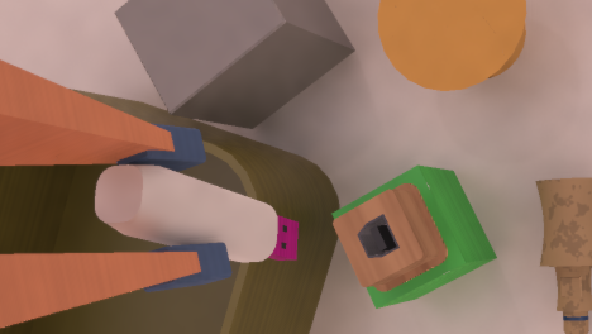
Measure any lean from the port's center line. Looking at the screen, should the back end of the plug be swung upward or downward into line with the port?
downward
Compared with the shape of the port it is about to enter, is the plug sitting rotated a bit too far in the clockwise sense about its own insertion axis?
Yes
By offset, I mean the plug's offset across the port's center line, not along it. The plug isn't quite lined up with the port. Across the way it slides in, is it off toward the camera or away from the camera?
away
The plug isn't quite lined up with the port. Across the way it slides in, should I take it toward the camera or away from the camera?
toward
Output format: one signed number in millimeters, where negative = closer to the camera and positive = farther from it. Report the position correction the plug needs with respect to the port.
-2
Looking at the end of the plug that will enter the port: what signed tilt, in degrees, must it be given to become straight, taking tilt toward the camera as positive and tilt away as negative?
-2.8°
